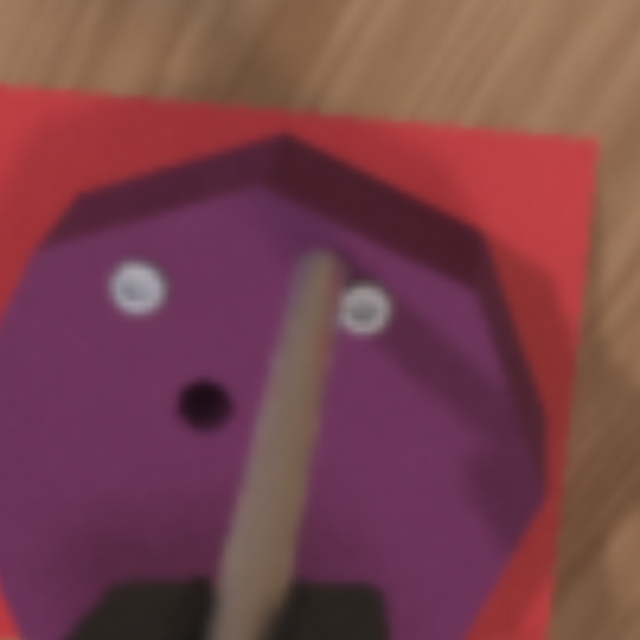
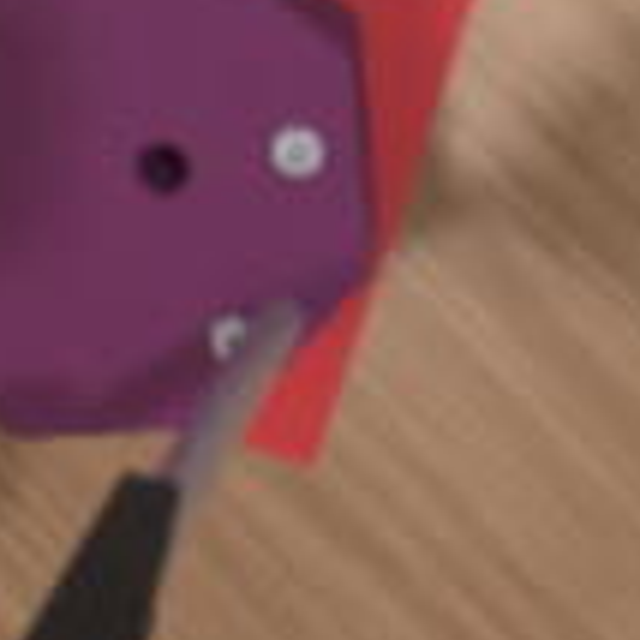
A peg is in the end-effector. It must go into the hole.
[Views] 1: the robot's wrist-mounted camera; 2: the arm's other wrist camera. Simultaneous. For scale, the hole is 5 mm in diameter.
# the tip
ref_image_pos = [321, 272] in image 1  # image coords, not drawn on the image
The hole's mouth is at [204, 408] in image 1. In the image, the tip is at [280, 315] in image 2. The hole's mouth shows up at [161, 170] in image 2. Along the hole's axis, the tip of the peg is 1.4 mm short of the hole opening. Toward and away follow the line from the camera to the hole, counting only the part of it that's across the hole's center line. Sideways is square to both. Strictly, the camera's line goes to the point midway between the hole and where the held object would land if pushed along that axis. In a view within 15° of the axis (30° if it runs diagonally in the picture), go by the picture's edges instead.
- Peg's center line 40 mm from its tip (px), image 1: [258, 561]
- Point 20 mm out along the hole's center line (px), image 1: [156, 519]
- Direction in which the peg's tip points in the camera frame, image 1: [-0.02, -0.37, 0.93]
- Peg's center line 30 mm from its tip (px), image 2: [191, 470]
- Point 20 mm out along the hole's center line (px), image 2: [120, 251]
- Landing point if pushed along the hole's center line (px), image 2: [281, 309]
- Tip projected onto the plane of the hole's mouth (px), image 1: [323, 266]

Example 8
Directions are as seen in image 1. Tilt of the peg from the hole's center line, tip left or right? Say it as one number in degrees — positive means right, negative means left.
-4

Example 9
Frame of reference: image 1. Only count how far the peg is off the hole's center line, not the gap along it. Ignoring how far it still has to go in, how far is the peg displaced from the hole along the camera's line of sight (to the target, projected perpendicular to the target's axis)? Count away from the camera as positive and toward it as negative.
-17.0 mm

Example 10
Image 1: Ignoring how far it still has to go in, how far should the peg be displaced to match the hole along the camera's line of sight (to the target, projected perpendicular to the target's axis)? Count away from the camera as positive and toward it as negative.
+17.0 mm

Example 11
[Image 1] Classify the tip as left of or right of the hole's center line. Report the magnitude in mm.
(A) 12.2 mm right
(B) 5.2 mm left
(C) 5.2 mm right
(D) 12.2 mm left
C

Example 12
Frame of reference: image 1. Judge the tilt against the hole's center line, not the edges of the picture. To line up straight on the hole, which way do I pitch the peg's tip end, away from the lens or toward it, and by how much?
Away from the lens, 6°
